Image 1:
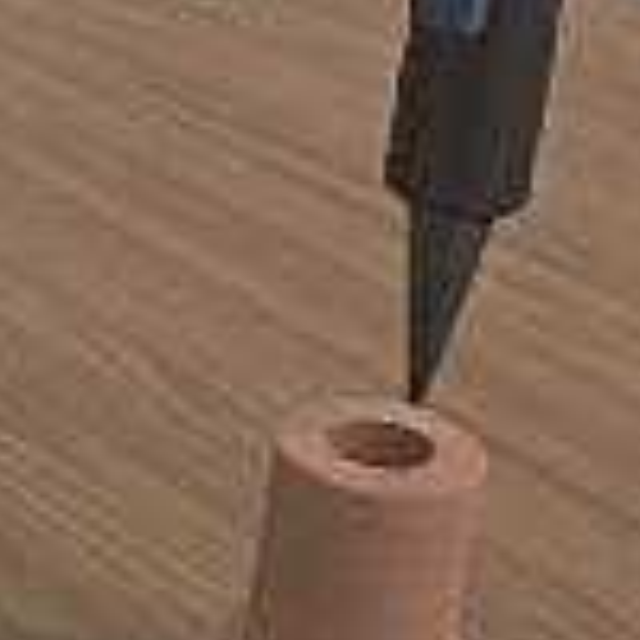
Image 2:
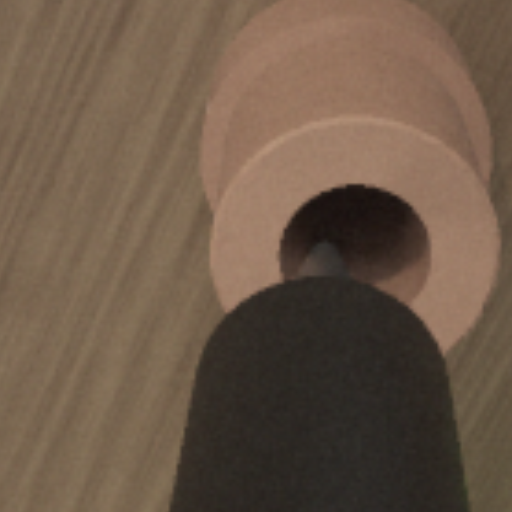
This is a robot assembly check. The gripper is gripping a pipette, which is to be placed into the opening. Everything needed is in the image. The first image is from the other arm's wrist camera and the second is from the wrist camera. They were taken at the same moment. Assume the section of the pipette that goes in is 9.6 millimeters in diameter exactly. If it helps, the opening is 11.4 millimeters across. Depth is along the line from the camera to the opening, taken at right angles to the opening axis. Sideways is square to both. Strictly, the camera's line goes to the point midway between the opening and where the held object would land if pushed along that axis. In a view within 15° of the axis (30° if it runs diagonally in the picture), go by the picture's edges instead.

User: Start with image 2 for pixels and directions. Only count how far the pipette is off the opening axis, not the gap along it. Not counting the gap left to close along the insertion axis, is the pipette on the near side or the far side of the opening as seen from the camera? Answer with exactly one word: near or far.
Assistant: near
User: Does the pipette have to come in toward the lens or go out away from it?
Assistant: out
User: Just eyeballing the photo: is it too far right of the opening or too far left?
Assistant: It's too far left.
